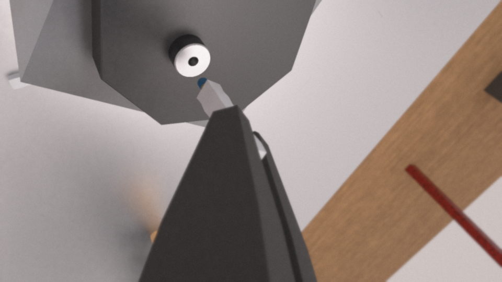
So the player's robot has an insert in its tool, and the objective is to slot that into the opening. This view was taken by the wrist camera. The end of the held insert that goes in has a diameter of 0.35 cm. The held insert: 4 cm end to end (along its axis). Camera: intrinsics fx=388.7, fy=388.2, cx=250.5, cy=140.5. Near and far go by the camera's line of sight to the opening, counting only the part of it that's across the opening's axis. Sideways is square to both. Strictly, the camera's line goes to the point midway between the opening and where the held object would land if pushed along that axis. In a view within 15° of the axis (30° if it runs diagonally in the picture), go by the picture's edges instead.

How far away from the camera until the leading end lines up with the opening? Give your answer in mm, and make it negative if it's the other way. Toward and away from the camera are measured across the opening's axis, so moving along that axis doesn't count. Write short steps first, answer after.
Leading end at (202, 82), opening at (193, 61)
Gap along the axis ≈ 10.3 mm
Pushed straight in, it lands at (191, 65)
Its miss has a component of 1.8 px farther from the camera
Scale that way ≈ 2.43 px/mm
Offset = 1.8 / 2.43 = 0.7 mm
Final answer: -0.7

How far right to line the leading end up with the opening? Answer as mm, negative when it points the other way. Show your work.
Leading end at (202, 82), opening at (193, 61)
Gap along the axis ≈ 10.3 mm
Pushed straight in, it lands at (191, 65)
Its miss has a component of 3.8 px left
Scale that way ≈ 2.98 px/mm
Offset = 3.8 / 2.98 = 1.3 mm
Final answer: 1.3

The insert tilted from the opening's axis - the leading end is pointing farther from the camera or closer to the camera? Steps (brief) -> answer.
If it were straight, the insert would be seen about 41° from end-on
It's seen about 35° from end-on
Its back end leans 41 - 35 = 6° closer to the camera, so its leading end points farther from the camera
Final answer: farther
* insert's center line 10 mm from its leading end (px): (212, 98)
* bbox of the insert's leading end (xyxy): [197, 77, 207, 86]
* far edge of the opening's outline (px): (195, 65)
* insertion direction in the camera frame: [-0.44, -0.65, 0.62]
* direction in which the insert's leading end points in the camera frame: [-0.41, -0.60, 0.69]
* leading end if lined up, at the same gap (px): (204, 78)
